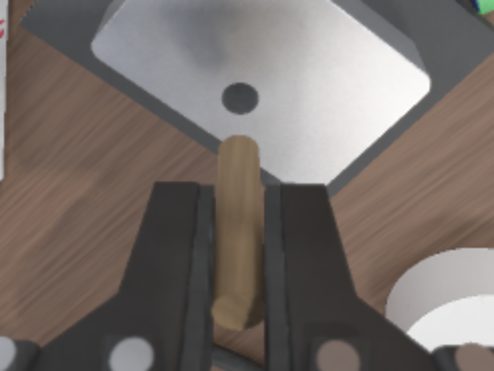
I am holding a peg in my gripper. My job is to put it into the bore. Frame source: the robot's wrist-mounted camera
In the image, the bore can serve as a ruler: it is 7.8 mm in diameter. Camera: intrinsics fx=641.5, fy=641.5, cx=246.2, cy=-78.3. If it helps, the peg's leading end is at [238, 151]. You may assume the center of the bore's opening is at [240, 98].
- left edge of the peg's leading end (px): [218, 150]
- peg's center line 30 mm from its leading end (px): [239, 297]
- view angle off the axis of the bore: 36 degrees
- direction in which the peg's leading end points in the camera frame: [-0.01, -0.37, 0.93]
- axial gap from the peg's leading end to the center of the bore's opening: 13.7 mm
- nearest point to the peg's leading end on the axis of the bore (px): [238, 143]
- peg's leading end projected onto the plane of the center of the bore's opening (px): [240, 105]

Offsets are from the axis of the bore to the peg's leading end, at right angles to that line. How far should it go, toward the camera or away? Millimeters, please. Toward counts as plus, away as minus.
+1.7 mm

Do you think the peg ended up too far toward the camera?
No

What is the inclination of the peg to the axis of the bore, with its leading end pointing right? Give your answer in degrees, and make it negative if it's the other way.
-1

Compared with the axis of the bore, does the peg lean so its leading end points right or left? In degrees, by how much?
left, 1 degree
